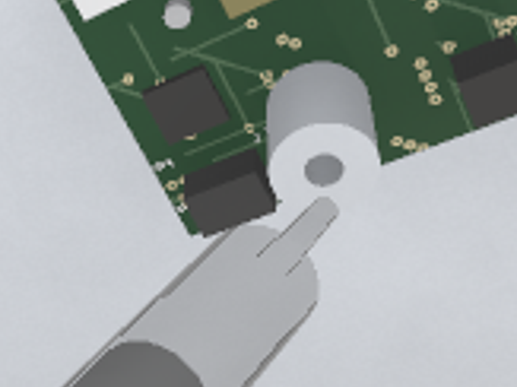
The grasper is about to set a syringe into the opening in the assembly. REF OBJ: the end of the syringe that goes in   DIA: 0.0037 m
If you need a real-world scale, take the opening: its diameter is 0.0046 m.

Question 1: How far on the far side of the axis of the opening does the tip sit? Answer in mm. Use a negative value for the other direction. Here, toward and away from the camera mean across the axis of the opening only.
-1.7
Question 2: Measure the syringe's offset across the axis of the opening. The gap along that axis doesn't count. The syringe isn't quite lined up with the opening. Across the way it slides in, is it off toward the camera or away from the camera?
toward
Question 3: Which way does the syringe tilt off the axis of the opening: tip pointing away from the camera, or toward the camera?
Away
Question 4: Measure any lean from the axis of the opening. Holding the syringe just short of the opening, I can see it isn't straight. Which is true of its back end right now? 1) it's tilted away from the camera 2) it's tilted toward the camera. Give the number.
2
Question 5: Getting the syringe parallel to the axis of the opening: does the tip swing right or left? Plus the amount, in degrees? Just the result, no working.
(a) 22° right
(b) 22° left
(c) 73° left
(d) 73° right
b
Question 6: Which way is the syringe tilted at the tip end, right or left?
Right
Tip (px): [325, 209]
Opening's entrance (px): [323, 170]
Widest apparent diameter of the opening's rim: 40 px
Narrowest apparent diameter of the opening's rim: 32 px
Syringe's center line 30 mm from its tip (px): [212, 330]
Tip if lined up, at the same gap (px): [329, 221]
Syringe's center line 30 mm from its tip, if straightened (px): [342, 382]
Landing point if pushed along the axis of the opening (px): [320, 158]
